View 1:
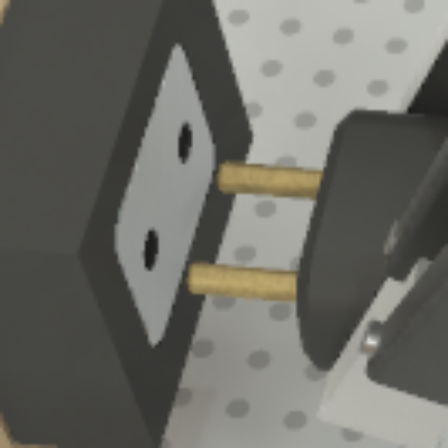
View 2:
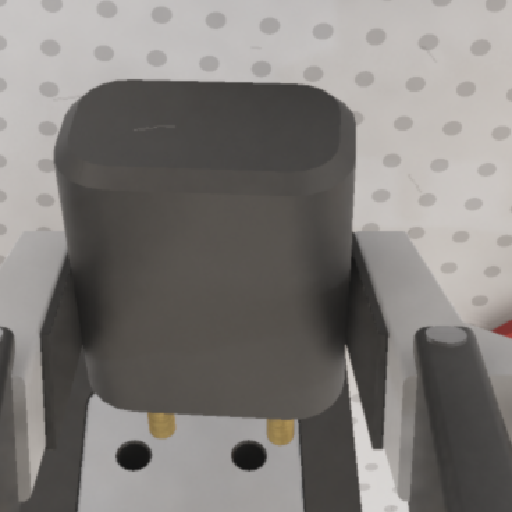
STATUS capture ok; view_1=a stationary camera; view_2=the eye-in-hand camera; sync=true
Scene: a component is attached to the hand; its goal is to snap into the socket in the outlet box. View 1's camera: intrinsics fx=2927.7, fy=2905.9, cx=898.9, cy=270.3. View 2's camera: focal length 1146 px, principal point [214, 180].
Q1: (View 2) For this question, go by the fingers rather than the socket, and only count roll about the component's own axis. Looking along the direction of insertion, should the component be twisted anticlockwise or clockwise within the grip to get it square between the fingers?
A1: anticlockwise
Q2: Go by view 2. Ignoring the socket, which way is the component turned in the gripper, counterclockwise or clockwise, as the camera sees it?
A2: It's turned clockwise in the gripper.
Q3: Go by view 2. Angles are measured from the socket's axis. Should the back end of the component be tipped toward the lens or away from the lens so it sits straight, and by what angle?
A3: Toward the lens, 3°
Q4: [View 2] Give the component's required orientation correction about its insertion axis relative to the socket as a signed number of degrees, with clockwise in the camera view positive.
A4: -5°
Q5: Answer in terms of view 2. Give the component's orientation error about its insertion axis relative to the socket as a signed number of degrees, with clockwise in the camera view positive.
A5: 5°
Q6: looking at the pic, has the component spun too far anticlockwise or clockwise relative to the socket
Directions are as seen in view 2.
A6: clockwise
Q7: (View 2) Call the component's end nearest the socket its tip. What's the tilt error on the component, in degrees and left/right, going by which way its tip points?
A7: 2° right
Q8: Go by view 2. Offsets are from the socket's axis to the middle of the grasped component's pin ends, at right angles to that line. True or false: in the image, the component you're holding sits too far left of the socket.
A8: False
